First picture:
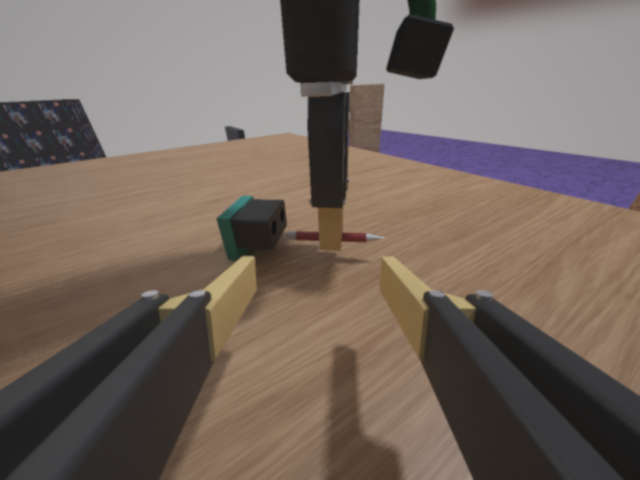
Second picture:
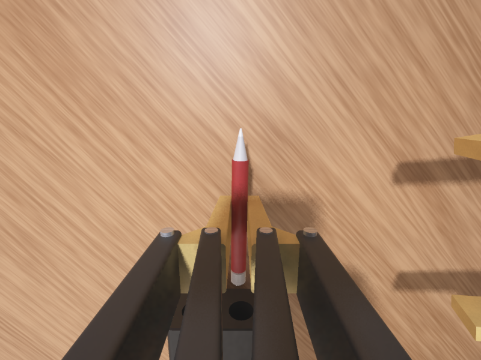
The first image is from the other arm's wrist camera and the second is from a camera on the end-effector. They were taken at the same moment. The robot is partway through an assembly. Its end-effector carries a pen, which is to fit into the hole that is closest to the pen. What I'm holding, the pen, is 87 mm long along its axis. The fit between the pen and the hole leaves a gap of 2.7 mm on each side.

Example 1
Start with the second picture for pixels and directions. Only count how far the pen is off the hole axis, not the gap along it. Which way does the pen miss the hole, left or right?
left
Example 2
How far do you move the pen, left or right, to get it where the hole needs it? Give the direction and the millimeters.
2 mm right
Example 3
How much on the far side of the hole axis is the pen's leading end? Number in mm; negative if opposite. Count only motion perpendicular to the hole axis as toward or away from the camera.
9
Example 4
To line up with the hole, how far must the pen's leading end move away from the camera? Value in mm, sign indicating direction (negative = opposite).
-9
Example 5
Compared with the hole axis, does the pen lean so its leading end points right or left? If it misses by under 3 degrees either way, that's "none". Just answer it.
none
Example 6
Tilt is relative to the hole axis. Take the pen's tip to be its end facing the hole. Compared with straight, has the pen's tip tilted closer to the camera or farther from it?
Farther from the camera.
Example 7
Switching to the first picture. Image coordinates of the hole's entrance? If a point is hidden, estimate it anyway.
(274, 227)
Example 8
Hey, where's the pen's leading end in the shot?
(288, 235)
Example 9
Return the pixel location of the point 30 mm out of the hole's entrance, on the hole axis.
(306, 228)
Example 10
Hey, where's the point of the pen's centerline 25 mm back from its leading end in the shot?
(314, 236)
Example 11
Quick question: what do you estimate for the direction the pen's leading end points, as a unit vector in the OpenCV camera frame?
[-0.98, -0.03, 0.18]
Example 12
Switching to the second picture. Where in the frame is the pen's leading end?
(238, 281)
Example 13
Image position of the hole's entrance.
(241, 310)
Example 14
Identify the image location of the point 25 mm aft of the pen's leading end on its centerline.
(238, 243)
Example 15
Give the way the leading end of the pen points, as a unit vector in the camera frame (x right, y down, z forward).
[-0.02, 0.96, 0.26]
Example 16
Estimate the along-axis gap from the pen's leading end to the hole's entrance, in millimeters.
12
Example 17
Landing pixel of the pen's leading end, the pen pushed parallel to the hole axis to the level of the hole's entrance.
(238, 298)
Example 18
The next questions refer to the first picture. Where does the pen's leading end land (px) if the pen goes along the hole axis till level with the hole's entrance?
(276, 234)
